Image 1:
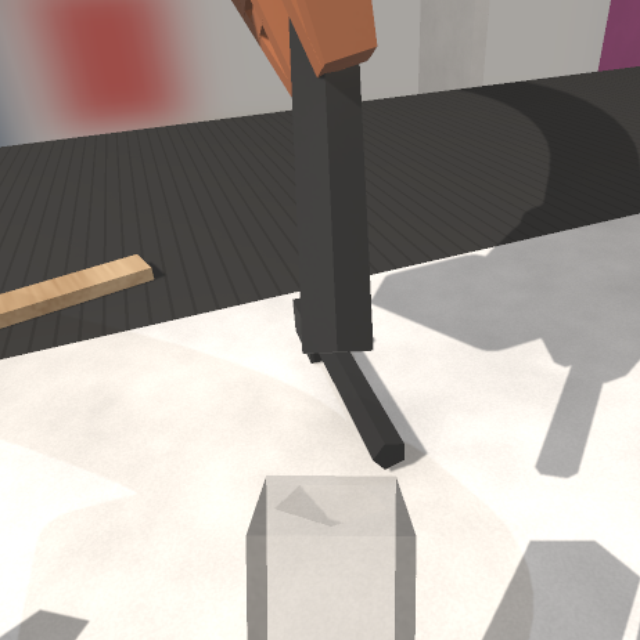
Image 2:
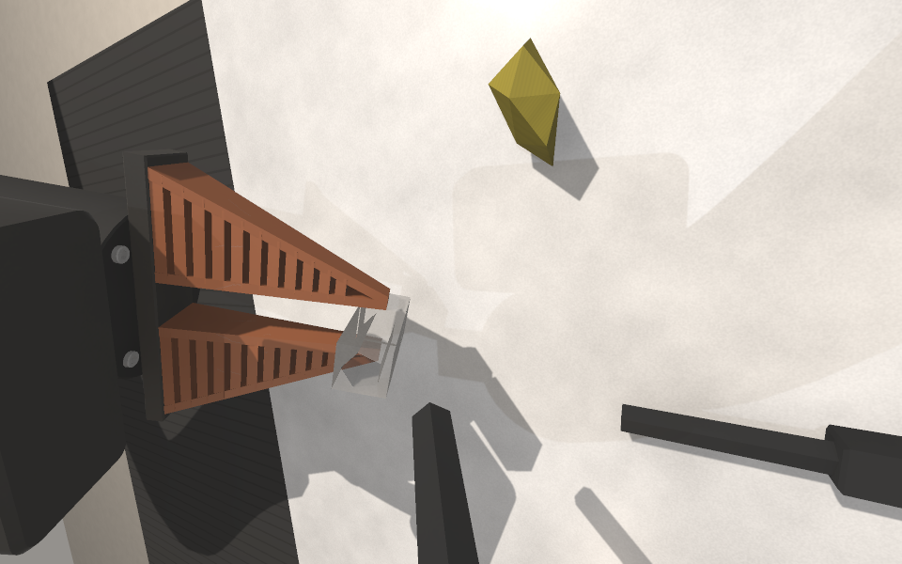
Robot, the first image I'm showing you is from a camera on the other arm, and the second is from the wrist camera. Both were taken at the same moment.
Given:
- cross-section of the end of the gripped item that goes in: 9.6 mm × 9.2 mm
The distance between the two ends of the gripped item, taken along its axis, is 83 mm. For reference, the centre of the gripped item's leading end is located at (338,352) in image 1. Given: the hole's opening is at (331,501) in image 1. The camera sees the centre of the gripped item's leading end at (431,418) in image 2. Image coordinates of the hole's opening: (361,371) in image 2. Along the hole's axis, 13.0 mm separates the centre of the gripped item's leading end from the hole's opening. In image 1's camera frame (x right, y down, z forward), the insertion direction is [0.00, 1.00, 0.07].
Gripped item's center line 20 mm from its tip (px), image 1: (331,209)
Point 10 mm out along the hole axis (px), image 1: (331,406)
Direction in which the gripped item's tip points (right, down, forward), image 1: [0.04, 1.00, -0.06]
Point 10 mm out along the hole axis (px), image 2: (352,393)
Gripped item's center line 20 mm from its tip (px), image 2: (439,484)
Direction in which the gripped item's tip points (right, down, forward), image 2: [-0.12, -0.33, 0.94]
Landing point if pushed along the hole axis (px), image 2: (434,387)
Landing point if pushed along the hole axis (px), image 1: (338,444)

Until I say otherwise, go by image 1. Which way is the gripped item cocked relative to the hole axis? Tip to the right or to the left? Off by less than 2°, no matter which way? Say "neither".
Right

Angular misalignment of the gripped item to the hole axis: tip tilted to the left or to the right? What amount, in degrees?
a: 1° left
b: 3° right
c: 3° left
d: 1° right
b

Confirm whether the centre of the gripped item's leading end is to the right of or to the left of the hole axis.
Right

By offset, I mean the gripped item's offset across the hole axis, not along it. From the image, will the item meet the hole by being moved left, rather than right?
Yes

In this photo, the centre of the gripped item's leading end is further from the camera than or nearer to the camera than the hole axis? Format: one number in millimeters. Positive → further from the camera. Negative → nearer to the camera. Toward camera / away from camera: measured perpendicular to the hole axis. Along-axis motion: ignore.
+20.8

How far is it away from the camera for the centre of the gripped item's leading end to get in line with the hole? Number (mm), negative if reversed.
-20.8

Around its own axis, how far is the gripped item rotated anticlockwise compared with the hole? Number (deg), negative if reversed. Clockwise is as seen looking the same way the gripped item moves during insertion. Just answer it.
-2

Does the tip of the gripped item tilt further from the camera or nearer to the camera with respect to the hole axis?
Nearer

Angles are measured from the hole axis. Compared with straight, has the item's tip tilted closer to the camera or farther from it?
Closer to the camera.

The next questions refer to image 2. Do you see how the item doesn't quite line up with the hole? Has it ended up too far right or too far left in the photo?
It's ended up too far right.

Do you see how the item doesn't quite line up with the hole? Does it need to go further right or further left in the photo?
It needs to go further left.

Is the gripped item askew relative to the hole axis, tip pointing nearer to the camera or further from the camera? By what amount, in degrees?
3° further
